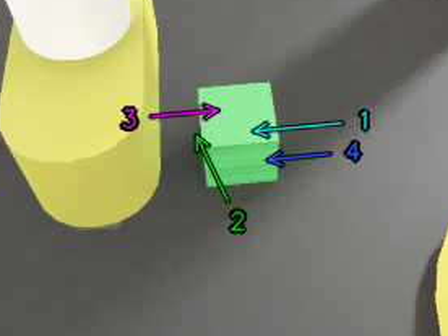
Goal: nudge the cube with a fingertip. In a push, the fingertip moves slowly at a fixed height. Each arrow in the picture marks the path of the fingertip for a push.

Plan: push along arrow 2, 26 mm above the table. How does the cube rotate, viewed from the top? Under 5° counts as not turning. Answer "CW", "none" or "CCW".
CW
